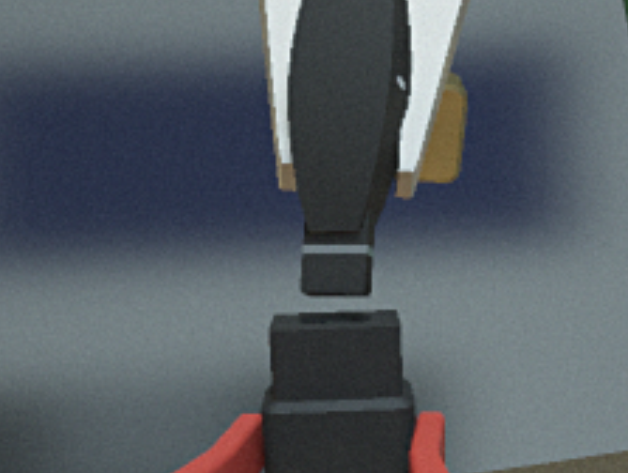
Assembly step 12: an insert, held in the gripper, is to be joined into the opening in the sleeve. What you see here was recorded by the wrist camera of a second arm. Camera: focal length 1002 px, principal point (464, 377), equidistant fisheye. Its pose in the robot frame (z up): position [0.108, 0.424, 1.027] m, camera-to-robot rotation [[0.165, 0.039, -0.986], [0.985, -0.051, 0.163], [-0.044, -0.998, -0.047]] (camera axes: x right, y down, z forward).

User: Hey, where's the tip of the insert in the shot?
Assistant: (335, 295)
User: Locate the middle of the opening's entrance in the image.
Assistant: (335, 319)
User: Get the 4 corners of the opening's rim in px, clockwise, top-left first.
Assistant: (300, 318), (370, 315), (371, 321), (299, 324)
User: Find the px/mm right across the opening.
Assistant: 8.3
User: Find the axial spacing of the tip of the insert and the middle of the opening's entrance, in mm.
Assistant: 2.7 mm
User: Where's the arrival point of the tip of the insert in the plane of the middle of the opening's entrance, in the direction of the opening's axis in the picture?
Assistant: (335, 317)
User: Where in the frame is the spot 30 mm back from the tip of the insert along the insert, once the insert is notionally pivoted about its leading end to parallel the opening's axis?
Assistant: (329, 46)
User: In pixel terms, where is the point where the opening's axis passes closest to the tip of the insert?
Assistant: (334, 297)
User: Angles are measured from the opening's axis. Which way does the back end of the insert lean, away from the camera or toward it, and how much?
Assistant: Away from the camera, 19 degrees.
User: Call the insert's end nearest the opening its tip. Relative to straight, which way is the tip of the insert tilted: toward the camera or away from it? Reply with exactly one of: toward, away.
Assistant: toward
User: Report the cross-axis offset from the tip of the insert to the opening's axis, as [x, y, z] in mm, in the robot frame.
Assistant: [1.5, -0.2, -0.3]
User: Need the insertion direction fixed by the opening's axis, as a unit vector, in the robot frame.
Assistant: [-0.21, 0.00, -0.98]
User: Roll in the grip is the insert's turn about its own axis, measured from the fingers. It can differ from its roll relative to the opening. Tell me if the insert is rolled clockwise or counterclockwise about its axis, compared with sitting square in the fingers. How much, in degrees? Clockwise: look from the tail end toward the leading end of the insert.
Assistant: Clockwise, 17°
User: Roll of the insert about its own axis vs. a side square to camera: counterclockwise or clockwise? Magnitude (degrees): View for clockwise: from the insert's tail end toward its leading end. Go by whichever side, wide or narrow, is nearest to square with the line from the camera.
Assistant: Clockwise, 18°
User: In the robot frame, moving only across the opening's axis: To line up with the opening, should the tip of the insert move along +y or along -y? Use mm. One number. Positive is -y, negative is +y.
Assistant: +0.2
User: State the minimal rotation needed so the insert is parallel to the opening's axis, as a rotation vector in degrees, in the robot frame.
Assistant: [6, 18, -1]
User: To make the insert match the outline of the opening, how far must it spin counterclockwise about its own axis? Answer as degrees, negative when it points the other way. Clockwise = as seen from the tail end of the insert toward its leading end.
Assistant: +17
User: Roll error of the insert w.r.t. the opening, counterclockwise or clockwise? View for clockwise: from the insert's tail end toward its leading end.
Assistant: Clockwise
